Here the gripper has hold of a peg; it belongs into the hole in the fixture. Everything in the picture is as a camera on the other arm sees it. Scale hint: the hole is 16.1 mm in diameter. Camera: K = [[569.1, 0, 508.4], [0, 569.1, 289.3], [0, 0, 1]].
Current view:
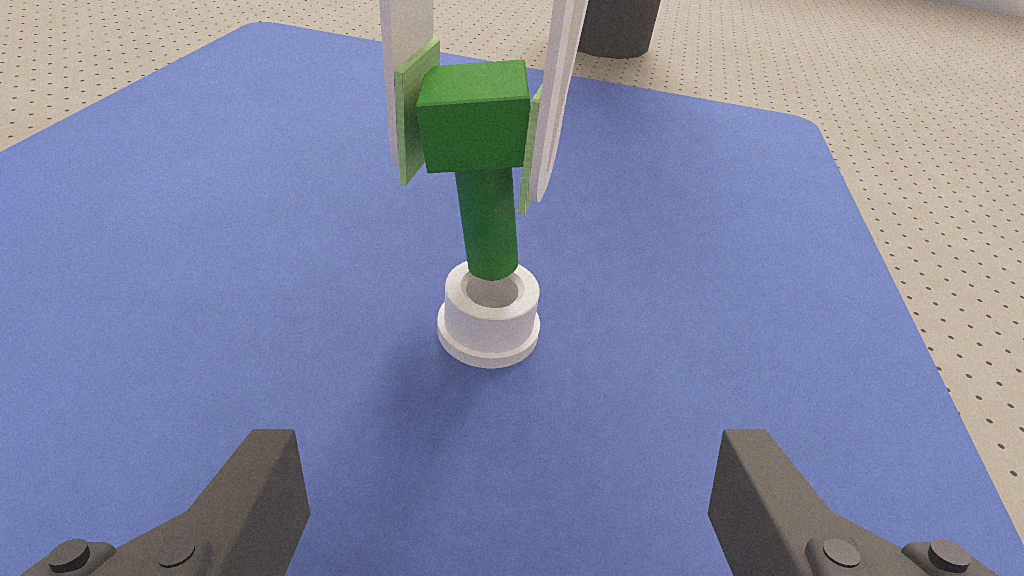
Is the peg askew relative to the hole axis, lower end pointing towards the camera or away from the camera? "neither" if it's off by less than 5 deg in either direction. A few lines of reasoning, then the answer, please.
If it were straight, the peg would be seen about 51° from end-on
It's seen about 53° from end-on
Its rear end leans 53 - 51 = 2° away from the camera, so its lower end points towards the camera
=> neither
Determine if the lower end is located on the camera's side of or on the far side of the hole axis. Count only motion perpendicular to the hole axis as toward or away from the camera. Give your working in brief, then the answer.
Lower end at [493, 268], hole at [492, 285]
Gap along the axis ≈ 1.4 mm
Pushed straight in, it lands at [493, 272]
Its miss has a component of 13.5 px away from the camera
Scale that way ≈ 2.11 px/mm
Offset = 13.5 / 2.11 = 6.4 mm
=> far side
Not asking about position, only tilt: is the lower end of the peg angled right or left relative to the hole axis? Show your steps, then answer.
Lower end at [493, 268]
50 mm back along its center line: [477, 112]
If it were straight, that would be at [510, 115]
The difference has a component of 33.0 px left
At about 3.97 px/mm, that's 33.0 / 3.97 = 8.3 mm
Its rear end leans asin(8.3 / 50) = 10° that way, so its lower end points right
=> right
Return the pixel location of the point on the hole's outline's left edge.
[466, 283]
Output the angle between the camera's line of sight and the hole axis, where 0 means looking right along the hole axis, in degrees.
49
